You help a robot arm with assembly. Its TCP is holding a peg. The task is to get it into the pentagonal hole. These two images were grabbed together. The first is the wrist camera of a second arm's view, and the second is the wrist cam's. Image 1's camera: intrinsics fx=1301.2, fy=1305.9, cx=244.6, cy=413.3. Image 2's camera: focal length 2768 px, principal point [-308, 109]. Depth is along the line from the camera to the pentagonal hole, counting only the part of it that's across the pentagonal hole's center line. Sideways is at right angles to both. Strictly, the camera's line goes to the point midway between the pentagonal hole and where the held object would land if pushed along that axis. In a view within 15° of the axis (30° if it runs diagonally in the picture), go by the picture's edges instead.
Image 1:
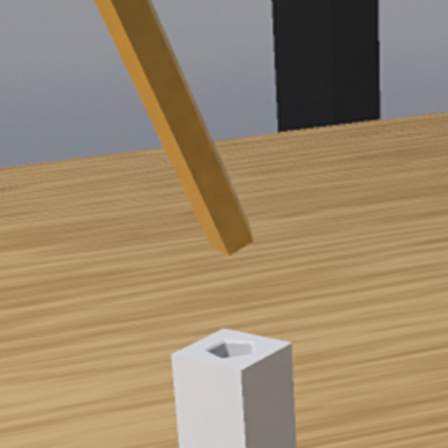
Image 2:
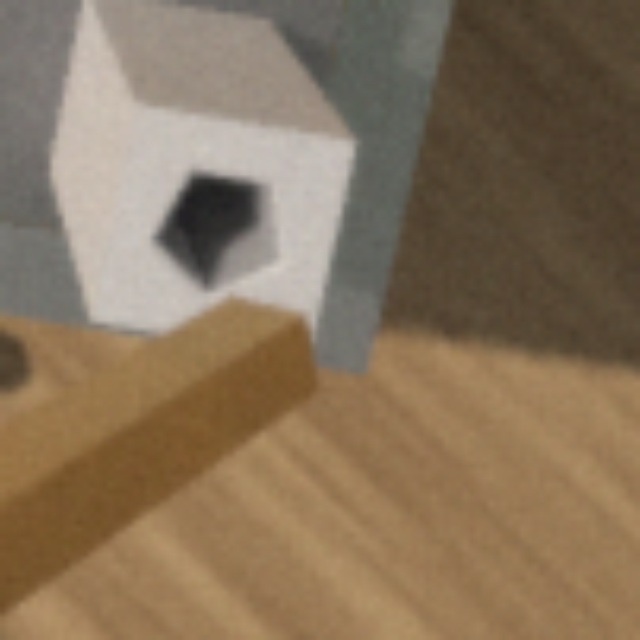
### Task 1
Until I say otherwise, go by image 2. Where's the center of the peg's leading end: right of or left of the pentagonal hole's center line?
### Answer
Left

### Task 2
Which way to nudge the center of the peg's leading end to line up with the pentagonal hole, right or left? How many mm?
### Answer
Right, 1.2 mm

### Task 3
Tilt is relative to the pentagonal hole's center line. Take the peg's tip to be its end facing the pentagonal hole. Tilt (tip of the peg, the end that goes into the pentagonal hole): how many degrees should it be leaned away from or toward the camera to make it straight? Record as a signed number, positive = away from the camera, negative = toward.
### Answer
-17°
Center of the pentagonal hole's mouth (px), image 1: [231, 348]
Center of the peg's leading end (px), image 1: [233, 239]
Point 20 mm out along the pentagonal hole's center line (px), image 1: [224, 240]
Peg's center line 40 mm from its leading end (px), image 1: [144, 44]
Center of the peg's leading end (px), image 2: [260, 356]
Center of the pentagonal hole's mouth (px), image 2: [223, 232]
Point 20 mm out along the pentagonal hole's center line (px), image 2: [266, 323]
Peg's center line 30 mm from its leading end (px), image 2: [71, 477]
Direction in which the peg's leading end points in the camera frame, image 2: [0.51, -0.13, 0.85]
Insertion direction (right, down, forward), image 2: [0.05, -0.24, 0.97]
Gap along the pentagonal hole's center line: 20.4 mm
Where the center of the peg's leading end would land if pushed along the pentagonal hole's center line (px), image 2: [217, 260]
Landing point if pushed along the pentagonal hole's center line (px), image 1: [240, 350]

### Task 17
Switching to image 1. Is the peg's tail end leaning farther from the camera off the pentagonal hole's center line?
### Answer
No
